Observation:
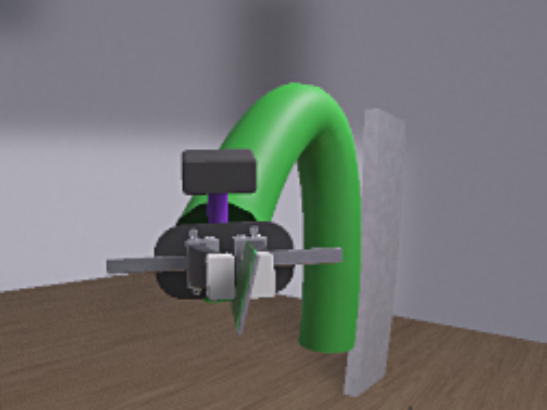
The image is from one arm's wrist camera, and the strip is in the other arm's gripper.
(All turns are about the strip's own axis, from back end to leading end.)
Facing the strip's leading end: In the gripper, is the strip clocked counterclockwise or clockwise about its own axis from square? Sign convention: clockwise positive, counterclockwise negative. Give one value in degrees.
15
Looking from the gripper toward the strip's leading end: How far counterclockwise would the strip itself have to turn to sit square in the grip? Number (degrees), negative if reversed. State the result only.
-15
